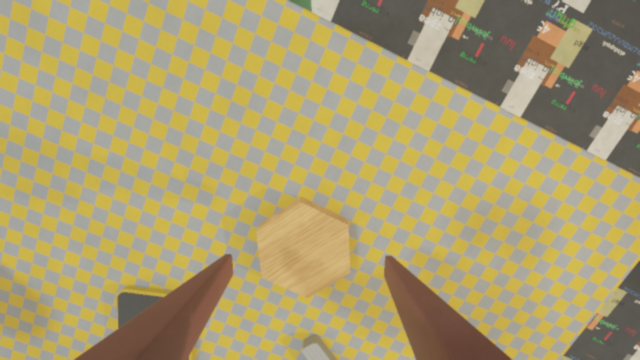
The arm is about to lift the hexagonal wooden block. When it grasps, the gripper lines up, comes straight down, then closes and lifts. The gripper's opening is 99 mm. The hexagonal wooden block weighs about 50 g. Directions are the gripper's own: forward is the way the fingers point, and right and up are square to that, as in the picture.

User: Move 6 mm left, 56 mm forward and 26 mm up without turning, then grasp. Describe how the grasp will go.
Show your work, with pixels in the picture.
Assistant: Open fingertips: (247, 201) and (361, 202)
Their height above the table: 5 mm
Way in: clear.
The fingers overlap it by 11 mm from their tips.
They meet a corner or a slope.
That's too steep for friction to hold.
Answer: It slips out as the fingers close.
